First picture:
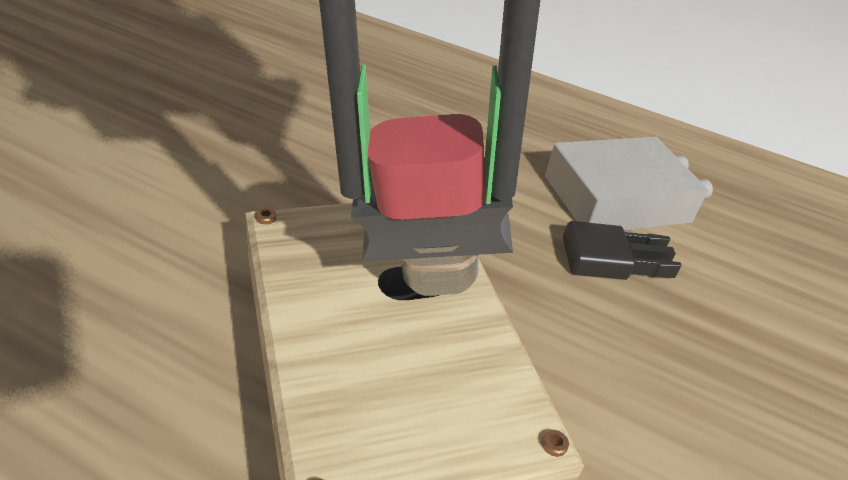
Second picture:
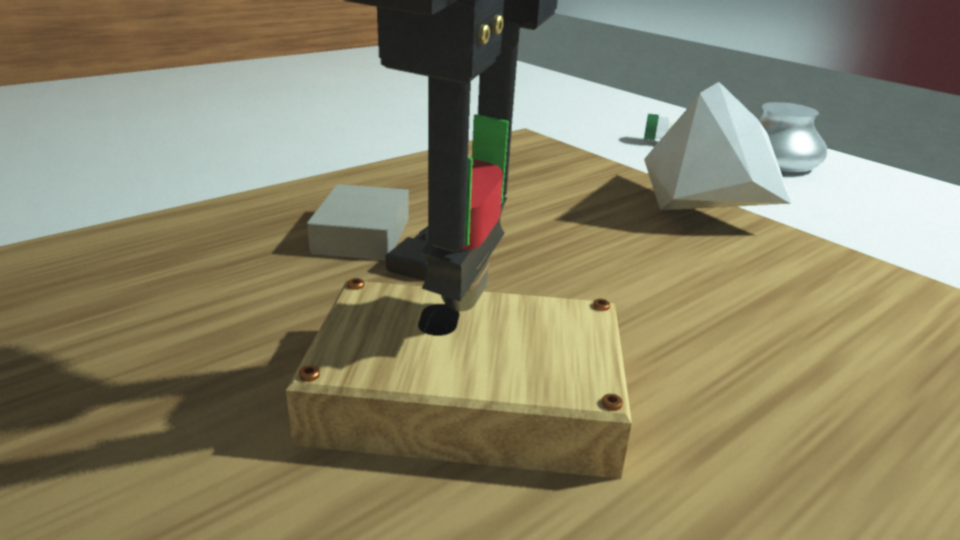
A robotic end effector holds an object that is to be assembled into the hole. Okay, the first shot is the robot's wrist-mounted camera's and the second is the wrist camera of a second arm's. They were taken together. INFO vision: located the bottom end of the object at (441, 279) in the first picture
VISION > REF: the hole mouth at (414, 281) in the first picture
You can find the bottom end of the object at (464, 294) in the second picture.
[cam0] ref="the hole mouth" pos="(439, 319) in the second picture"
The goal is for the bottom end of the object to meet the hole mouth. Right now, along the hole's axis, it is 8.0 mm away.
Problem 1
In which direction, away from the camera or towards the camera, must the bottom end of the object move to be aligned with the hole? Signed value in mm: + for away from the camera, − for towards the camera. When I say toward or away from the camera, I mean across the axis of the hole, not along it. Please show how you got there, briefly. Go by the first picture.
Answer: The first picture: bottom at (441, 279), hole at (414, 281)
The second picture: bottom at (464, 294), hole at (439, 319)
Let g be the gap along the axis, d the offset away from the first picture's camera, and s the offset to the right in the first picture
s ≈ 7.3 mm
In the first picture it looks 1.8 mm out along the axis: 0.72 g + 0.7 d - 0.02 s = 1.8
In the second picture it looks 8.5 mm across the axis (right is positive): -0.85 d + 0.53 s = 8.5
Solving: g = 8.0 mm, d = -5.4 mm
So: +5.4

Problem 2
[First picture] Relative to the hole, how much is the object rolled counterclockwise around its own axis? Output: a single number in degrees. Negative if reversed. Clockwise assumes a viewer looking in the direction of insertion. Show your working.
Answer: Across its bottom, its midline runs from (410, 281) to (473, 277)
Matched to the hole, that would run from (411, 288) to (471, 270)
So it's rolled about 17° clockwise
So: -17

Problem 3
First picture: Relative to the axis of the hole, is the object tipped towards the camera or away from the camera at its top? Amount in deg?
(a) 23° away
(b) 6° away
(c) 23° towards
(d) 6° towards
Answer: d

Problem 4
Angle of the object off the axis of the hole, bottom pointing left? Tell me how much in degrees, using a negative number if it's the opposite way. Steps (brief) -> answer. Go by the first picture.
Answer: Bottom at (441, 279)
30 mm back along its center line: (431, 195)
If it were straight, that would be at (459, 188)
The difference has a component of 26.5 px left
At about 4.27 px/mm, that's 26.5 / 4.27 = 6.2 mm
Its top leans asin(6.2 / 30) = 12° that way, so its bottom points right
So: -12
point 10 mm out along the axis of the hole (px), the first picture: (418, 255)
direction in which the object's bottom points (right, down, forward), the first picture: [0.10, 0.69, 0.71]
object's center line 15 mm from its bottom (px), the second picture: (465, 261)
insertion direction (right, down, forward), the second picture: [-0.04, 0.88, 0.48]
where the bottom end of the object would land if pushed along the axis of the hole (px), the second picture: (463, 314)
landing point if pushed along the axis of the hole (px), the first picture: (437, 300)

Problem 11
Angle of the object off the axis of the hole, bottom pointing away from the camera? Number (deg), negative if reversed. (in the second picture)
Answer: +14

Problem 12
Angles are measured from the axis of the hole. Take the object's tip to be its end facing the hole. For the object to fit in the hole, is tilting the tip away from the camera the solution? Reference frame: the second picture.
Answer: No
